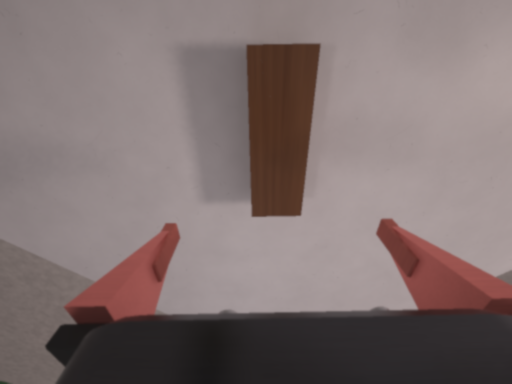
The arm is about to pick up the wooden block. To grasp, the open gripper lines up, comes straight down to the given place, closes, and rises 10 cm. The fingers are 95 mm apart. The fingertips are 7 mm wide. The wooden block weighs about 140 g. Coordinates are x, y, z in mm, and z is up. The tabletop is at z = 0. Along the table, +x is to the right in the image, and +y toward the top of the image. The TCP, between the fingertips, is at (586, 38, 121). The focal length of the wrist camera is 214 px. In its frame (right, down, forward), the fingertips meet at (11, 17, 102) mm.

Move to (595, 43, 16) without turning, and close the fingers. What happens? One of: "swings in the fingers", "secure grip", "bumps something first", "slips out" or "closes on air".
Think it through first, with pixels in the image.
Open fingertips: (224, 148) and (330, 145)
Their height above the table: 16 mm
Way in: clear.
The fingers overlap it by 19 mm from their tips.
Width at the pads: 47 mm
Once gripped, the pads press on it head-on.
Weight: about 140 g
Center of mass: (277, 141), 6 mm horizontally from the middle of where it's gripped
The pads can hold that.
Answer: secure grip
